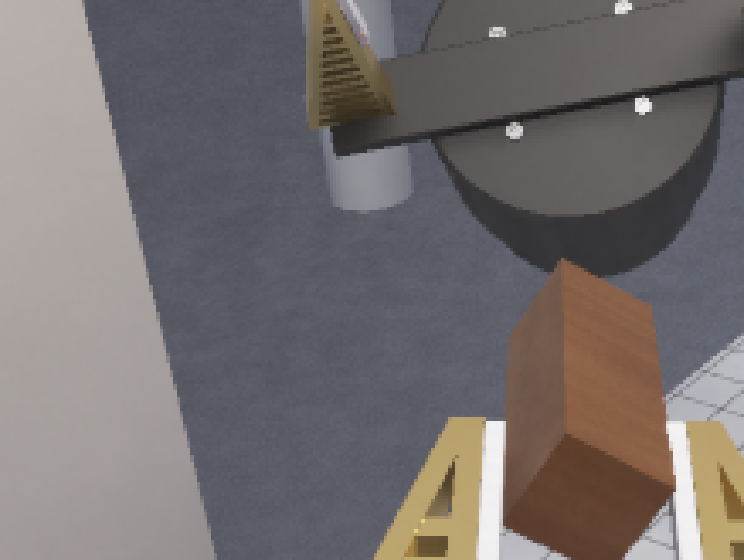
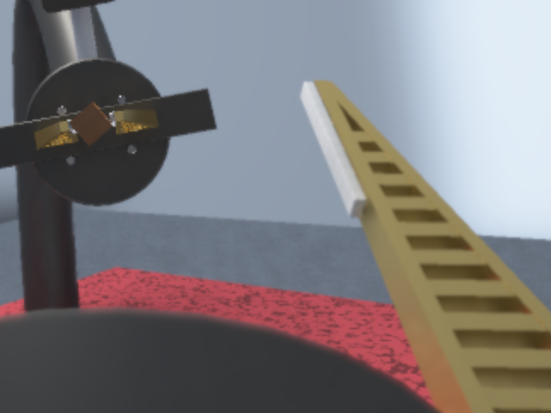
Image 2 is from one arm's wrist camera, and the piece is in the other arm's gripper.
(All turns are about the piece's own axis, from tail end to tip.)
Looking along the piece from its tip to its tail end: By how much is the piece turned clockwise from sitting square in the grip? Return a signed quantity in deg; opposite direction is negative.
-30

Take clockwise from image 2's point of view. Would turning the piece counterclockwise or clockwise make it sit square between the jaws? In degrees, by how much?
clockwise, 30°

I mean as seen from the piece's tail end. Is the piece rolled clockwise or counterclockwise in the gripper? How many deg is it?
clockwise, 30°
